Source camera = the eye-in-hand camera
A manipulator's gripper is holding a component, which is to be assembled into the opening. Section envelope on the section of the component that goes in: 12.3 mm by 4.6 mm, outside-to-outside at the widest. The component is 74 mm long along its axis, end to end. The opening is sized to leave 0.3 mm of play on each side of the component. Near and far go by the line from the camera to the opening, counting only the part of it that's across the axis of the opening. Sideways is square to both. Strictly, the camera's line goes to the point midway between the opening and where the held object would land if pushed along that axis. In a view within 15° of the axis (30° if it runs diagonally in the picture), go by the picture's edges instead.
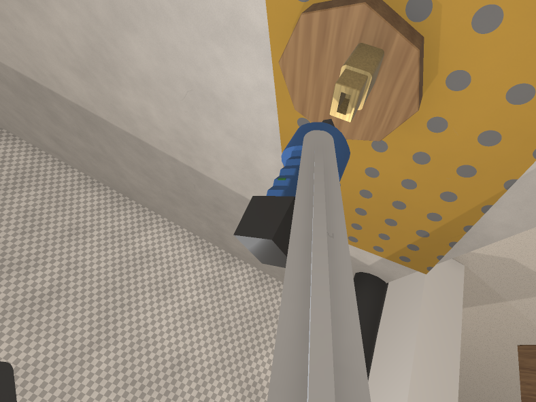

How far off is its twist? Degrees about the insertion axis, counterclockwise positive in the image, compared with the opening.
+32
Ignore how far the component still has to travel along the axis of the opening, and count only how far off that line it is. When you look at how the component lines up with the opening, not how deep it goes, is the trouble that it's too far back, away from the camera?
Yes
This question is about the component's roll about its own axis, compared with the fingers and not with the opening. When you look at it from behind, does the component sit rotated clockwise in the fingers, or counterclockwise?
counterclockwise
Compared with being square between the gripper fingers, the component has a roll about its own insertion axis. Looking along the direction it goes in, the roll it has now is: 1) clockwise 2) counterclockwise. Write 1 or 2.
2
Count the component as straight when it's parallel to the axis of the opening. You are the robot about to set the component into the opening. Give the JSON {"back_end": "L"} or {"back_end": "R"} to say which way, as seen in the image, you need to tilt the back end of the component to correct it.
{"back_end": "L"}
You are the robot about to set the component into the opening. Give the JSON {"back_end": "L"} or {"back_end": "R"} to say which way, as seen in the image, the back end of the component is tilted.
{"back_end": "R"}
